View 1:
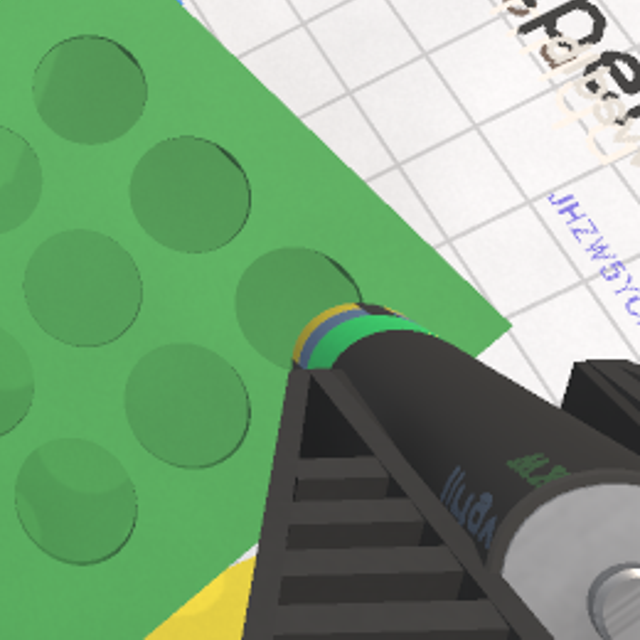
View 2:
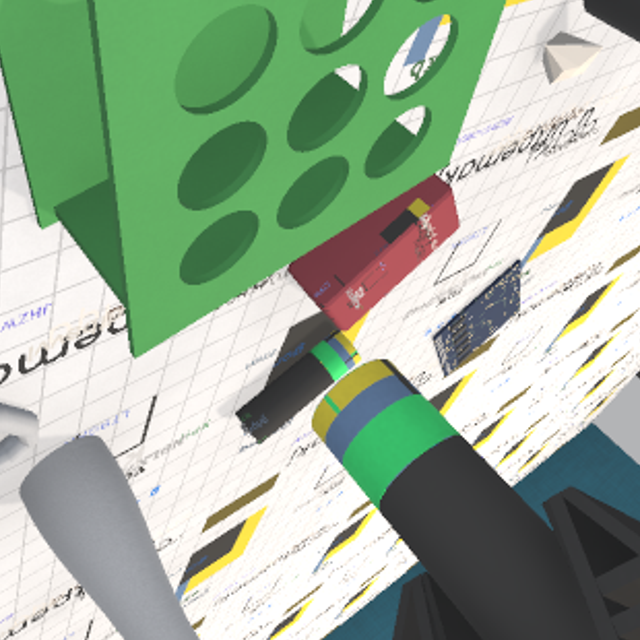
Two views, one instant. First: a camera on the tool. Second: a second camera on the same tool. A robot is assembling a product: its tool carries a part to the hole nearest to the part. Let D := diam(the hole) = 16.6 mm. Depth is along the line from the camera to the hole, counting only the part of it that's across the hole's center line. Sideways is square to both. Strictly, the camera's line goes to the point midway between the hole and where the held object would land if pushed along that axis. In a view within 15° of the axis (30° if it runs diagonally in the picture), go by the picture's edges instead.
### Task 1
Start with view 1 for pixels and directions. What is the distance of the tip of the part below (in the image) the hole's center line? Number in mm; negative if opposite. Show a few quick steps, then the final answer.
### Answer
Leading end at (364, 371), hole at (299, 308)
Gap along the axis ≈ 32.2 mm
Pushed straight in, it lands at (288, 336)
Its miss has a component of 27.9 px toward the bottom of the picture
Scale that way ≈ 7.58 px/mm
Offset = 27.9 / 7.58 = 3.7 mm
Answer: 3.7
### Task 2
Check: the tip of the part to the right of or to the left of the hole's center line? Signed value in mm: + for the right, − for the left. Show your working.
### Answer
Leading end at (364, 371), hole at (299, 308)
Gap along the axis ≈ 32.2 mm
Pushed straight in, it lands at (288, 336)
Its miss has a component of 13.0 px to the left
Scale that way ≈ 7.85 px/mm
Offset = 13.0 / 7.85 = 1.7 mm
Answer: -1.7
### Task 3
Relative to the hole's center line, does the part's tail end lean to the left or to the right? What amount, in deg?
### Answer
2 degrees left
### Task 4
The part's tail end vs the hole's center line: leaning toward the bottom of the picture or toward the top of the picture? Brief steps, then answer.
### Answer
Leading end at (364, 371)
30 mm back along its center line: (484, 475)
If it were straight, that would be at (495, 432)
The difference has a component of 44.0 px toward the bottom of the picture
At about 14.42 px/mm, that's 44.0 / 14.42 = 3.1 mm
Its tail end leans asin(3.1 / 30) = 6° that way, so its leading end points toward the top of the picture
Answer: Down
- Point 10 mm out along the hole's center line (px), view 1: (319, 315)
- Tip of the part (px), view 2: (350, 394)
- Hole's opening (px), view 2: (219, 248)
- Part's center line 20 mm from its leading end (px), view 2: (460, 518)
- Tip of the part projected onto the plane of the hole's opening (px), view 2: (211, 240)
